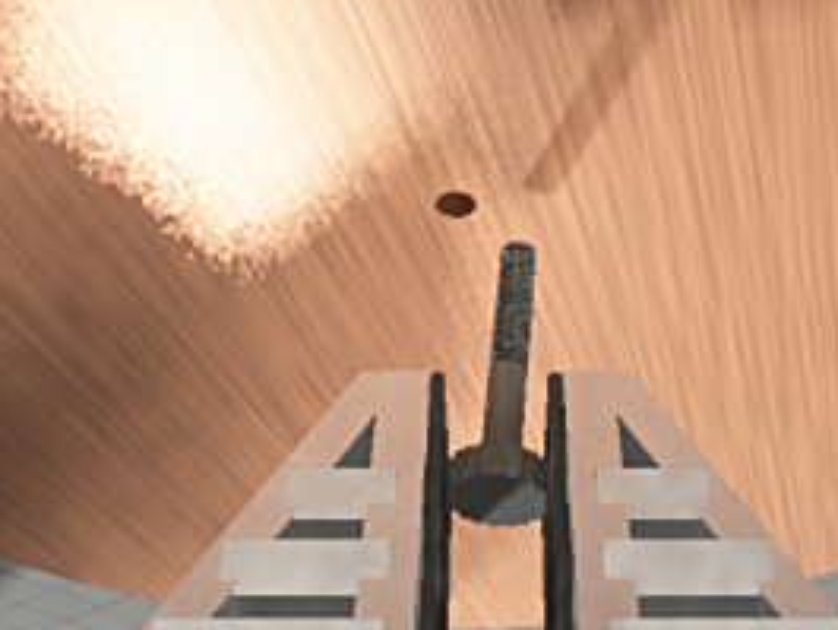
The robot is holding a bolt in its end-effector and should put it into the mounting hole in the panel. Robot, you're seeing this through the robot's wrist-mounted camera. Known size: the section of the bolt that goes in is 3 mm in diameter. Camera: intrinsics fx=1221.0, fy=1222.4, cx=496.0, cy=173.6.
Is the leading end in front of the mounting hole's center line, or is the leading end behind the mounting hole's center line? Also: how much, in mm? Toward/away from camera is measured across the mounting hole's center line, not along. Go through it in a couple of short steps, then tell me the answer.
Leading end at (518, 251), mounting hole at (456, 204)
Gap along the axis ≈ 3.4 mm
Pushed straight in, it lands at (518, 218)
Its miss has a component of 13.7 px away from the viewer
Scale that way ≈ 7.78 px/mm
Offset = 13.7 / 7.78 = 1.8 mm
Final answer: Behind, 1.8 mm
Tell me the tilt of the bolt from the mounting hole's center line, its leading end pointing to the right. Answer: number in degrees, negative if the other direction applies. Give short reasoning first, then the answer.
Leading end at (518, 251)
20 mm back along its center line: (499, 474)
If it were straight, that would be at (522, 482)
The difference has a component of 23.3 px to the left
At about 14.51 px/mm, that's 23.3 / 14.51 = 1.6 mm
Its back end leans asin(1.6 / 20) = 5° that way, so its leading end points to the right
Final answer: 5
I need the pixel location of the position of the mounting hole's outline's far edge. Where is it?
(456, 217)
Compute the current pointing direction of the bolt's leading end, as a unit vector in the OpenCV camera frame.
[0.08, -0.72, 0.69]
